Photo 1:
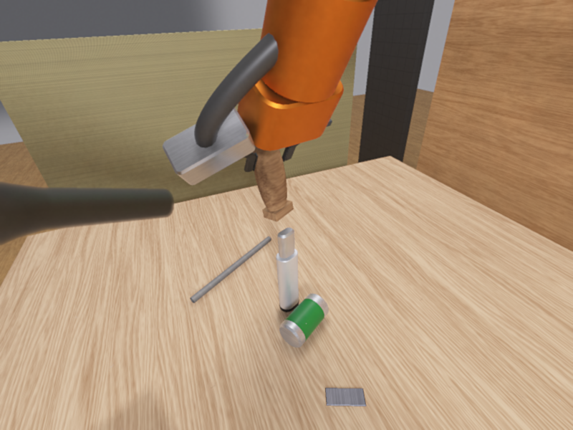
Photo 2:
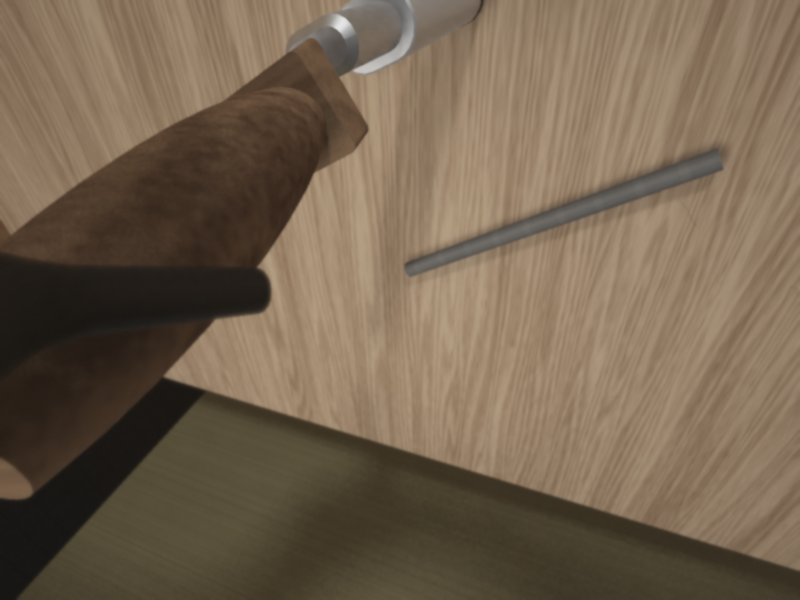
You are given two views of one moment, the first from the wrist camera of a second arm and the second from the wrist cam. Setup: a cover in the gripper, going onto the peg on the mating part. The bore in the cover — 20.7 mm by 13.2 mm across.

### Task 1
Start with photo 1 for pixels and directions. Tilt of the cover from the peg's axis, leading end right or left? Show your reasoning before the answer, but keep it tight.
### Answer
Leading end at (278, 213)
50 mm back along its center line: (268, 166)
If it were straight, that would be at (276, 166)
The difference has a component of 7.4 px left
At about 1.12 px/mm, that's 7.4 / 1.12 = 6.6 mm
Its rear end leans asin(6.6 / 50) = 8° that way, so its leading end points right
Answer: right
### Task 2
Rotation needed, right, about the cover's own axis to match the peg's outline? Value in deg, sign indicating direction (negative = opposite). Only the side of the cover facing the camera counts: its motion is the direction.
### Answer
-5
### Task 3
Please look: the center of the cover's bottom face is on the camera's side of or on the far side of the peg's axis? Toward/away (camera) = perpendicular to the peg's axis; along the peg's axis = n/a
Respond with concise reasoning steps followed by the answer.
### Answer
Photo 1: leading end at (278, 213), peg at (285, 231)
Photo 2: leading end at (294, 117), peg at (316, 54)
Let g be the gap along the axis, d the offset away from photo 1's camera, and s the offset to the right in photo 1
s ≈ -6.0 mm
In photo 1 it looks 18.1 mm out along the axis: 0.8 g + 0.6 d + 0.01 s = 18.1
In photo 2 it looks 8.5 mm across the axis (down is positive): 0.8 d - 0.59 s = 8.5
Solving: g = 18.0 mm, d = 6.2 mm
Answer: far side
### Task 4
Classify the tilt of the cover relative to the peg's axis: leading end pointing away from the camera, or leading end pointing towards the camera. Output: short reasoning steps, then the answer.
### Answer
If it were straight, the cover would be seen about 57° from end-on
It's seen about 60° from end-on
Its rear end leans 60 - 57 = 3° away from the camera, so its leading end points towards the camera
Answer: towards
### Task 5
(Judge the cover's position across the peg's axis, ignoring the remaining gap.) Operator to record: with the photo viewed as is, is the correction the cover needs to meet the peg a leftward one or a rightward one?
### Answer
Rightward
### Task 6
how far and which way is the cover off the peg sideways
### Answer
6.0 mm left
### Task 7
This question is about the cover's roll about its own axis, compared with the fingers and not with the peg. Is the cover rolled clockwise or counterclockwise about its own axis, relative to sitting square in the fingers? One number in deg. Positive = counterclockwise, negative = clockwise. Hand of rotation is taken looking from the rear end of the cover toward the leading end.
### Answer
+17
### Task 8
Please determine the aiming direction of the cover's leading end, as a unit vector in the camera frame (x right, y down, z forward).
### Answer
[0.17, 0.84, 0.51]
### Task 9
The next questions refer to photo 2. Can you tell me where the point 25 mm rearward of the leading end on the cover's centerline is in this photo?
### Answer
(230, 177)
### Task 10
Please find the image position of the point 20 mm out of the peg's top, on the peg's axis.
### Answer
(264, 74)
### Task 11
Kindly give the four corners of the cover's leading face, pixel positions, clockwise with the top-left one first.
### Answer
(220, 104), (314, 34), (371, 130), (278, 181)
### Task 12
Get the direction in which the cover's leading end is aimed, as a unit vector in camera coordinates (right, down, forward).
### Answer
[0.25, -0.67, 0.69]
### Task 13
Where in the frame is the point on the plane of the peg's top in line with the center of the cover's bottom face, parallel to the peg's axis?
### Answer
(335, 94)
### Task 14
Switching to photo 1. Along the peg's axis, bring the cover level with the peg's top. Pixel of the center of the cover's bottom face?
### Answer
(279, 228)
